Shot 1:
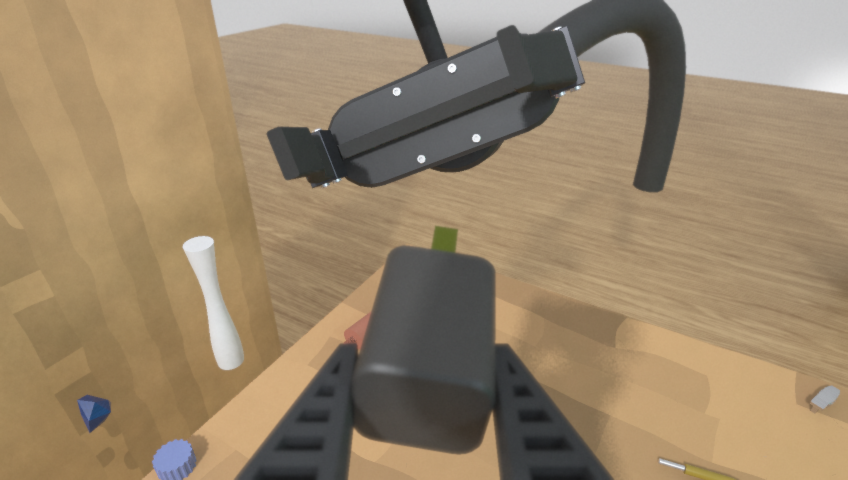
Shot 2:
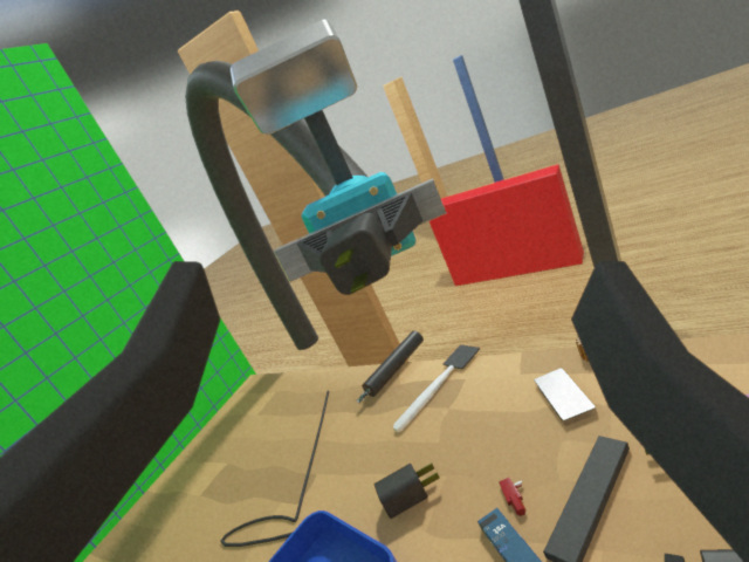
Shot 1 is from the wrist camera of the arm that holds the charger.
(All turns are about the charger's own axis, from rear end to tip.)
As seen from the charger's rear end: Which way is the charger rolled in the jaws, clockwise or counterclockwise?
Clockwise
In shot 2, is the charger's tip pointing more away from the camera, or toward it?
Toward
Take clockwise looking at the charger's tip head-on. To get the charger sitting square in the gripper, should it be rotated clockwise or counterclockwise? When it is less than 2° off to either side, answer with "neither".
Clockwise
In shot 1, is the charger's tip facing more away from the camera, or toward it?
Away
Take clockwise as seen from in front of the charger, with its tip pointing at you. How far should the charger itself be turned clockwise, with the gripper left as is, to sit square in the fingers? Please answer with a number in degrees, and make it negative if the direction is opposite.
6
